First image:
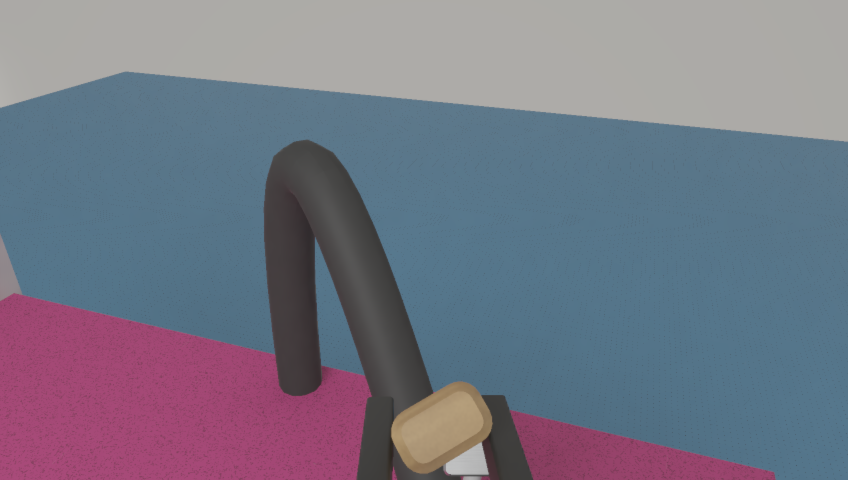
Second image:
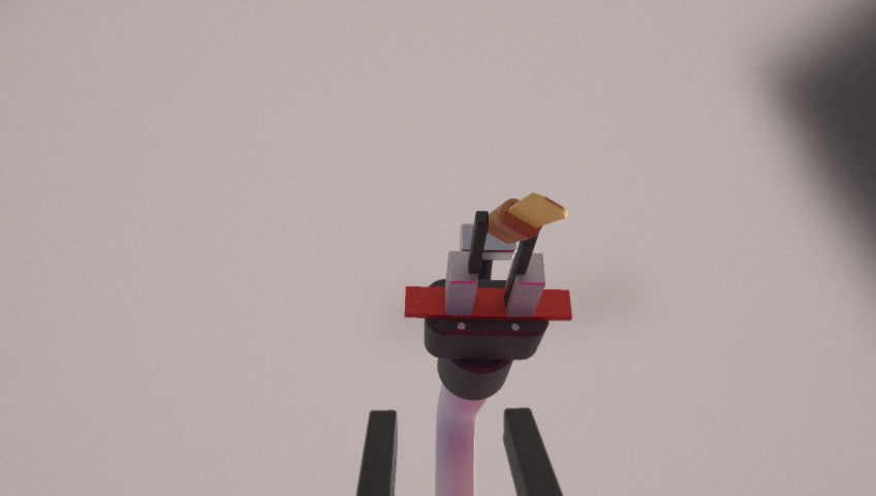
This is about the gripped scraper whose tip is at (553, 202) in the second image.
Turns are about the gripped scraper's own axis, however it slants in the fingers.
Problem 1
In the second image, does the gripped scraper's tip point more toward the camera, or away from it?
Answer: toward
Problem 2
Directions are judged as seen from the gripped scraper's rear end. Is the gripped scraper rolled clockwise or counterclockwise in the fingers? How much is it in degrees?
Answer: counterclockwise, 29 degrees
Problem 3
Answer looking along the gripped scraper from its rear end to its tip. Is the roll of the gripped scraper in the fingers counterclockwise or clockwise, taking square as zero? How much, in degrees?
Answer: counterclockwise, 29 degrees
